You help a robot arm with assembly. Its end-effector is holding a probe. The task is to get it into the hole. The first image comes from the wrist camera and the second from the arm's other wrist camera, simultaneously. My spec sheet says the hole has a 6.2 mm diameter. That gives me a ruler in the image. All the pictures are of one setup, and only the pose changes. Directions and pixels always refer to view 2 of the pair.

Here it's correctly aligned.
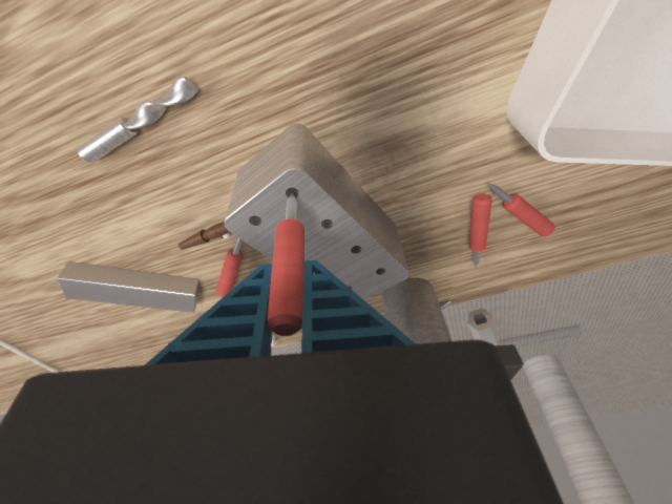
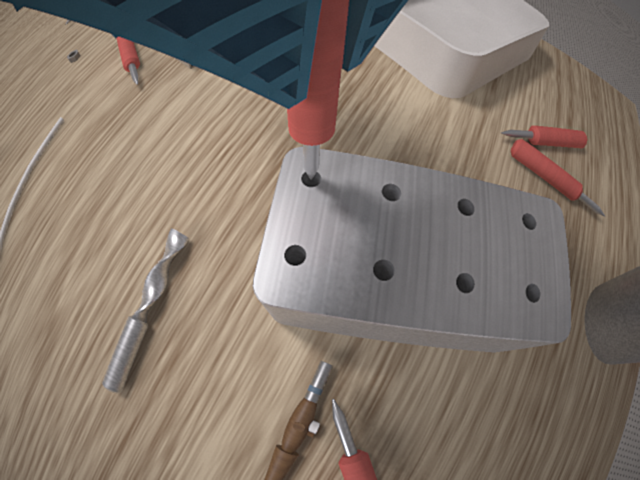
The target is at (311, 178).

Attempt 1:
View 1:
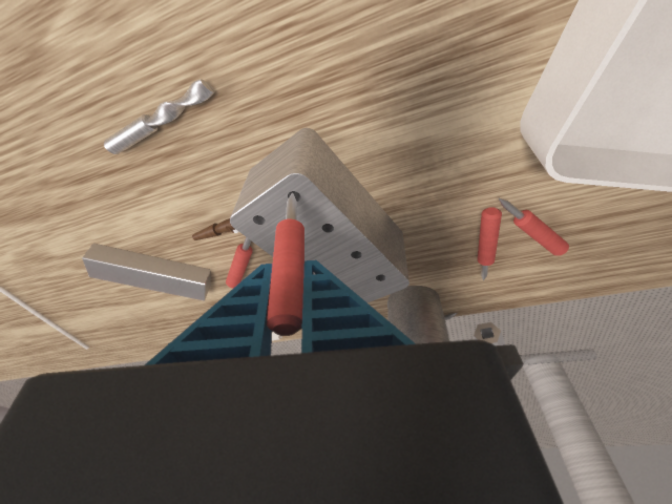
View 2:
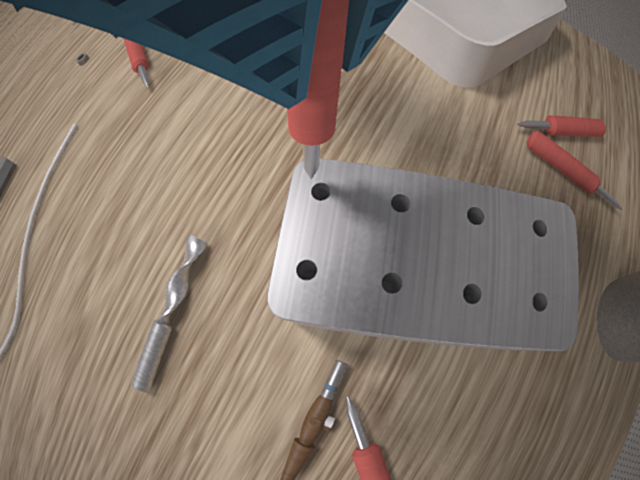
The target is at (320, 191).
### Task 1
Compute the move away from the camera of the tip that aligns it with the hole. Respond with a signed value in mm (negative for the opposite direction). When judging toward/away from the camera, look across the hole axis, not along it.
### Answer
-3.4
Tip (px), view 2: (311, 178)

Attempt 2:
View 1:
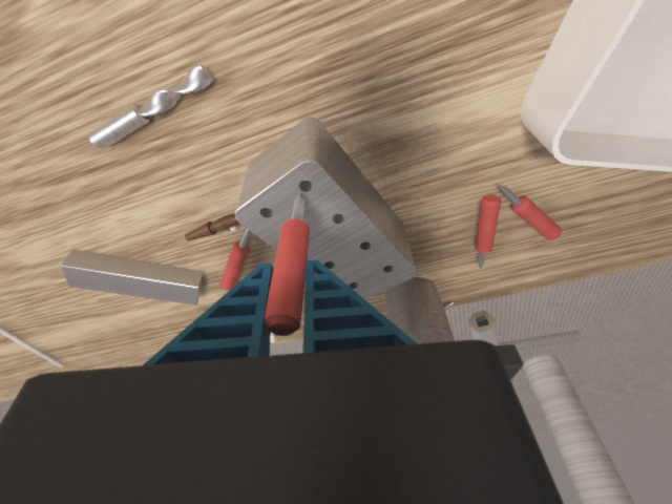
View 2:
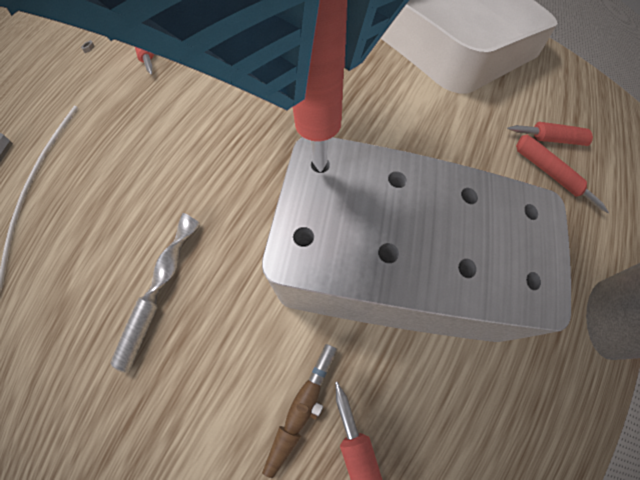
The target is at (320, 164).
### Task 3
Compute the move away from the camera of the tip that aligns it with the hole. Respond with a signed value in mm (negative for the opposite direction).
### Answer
3.3
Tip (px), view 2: (320, 170)

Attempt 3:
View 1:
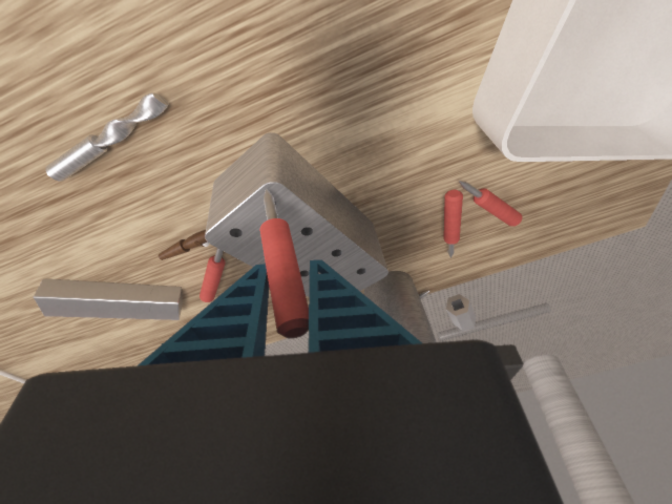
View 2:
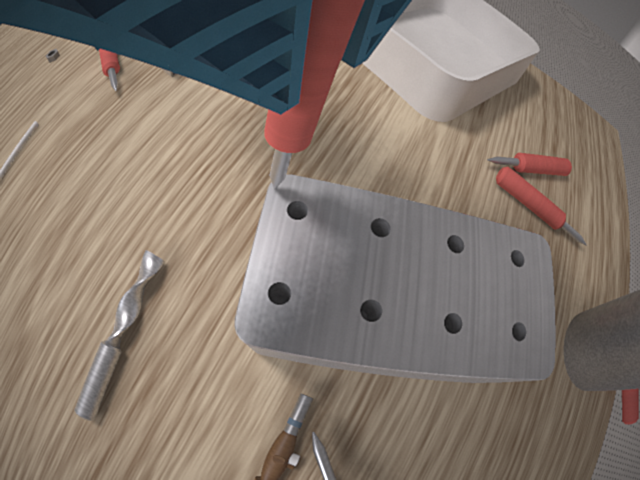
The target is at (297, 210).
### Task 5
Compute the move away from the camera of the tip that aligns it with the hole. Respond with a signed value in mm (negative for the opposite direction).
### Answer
-6.8
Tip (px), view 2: (274, 188)

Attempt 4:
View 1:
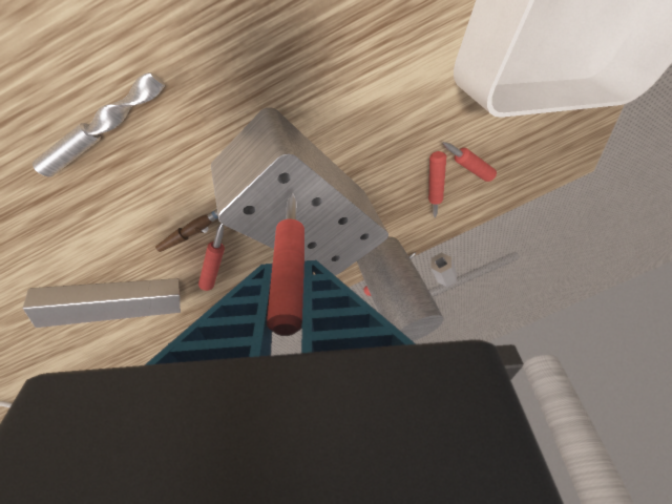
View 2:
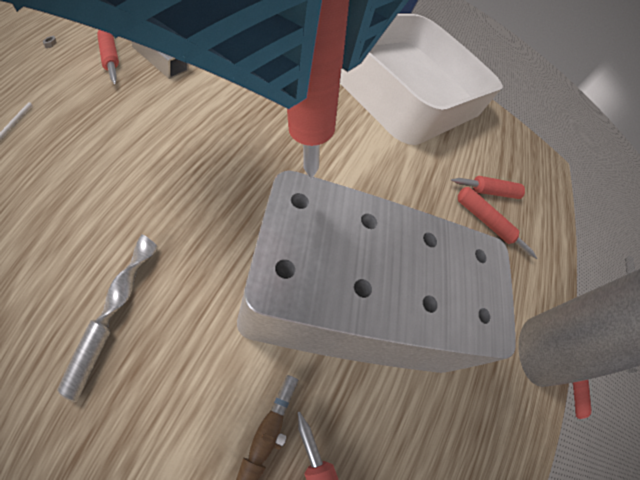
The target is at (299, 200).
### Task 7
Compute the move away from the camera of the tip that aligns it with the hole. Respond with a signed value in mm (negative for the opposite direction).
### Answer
-1.1
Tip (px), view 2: (311, 178)
